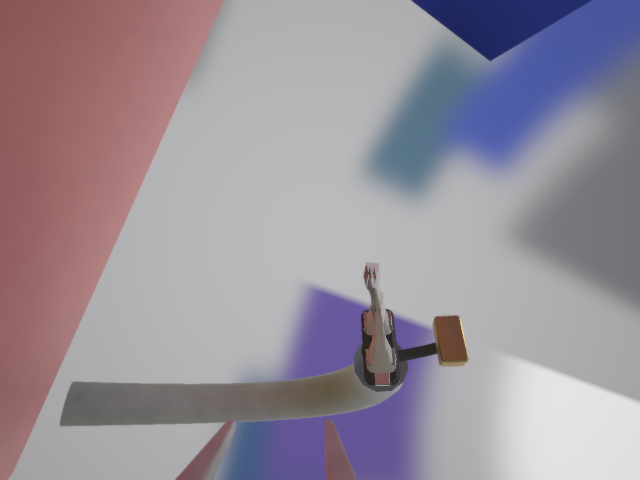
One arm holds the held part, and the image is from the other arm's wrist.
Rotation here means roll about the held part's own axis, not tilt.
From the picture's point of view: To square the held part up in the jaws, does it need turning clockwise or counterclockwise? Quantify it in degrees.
counterclockwise, 13°
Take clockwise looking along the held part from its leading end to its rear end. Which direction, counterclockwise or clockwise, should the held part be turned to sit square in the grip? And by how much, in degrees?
counterclockwise, 13°
